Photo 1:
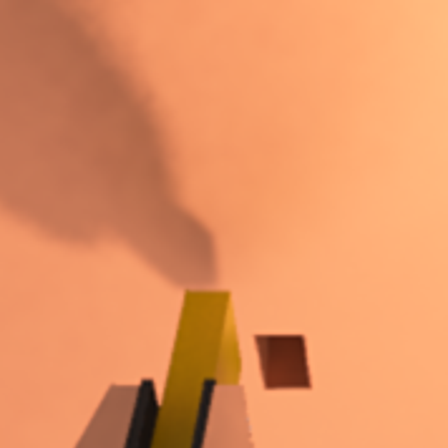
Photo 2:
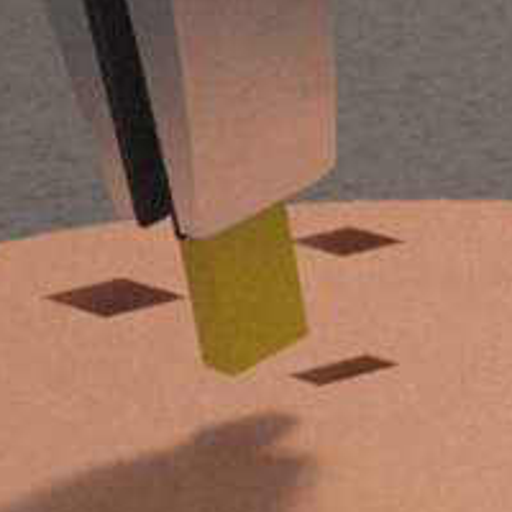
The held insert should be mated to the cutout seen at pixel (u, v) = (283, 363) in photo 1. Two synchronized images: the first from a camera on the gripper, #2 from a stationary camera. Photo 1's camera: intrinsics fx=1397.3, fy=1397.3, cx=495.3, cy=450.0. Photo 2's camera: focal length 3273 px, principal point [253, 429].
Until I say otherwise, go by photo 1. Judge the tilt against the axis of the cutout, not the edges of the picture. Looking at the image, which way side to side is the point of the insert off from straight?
Right
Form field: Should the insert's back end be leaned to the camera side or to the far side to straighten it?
The back end should be leaned 13° to the far side.
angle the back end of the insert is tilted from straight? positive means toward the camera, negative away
+13°
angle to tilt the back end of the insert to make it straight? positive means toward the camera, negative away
-13°
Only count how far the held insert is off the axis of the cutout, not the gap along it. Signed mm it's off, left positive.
7.4 mm
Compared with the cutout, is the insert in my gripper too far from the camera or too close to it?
It's too close to the camera.
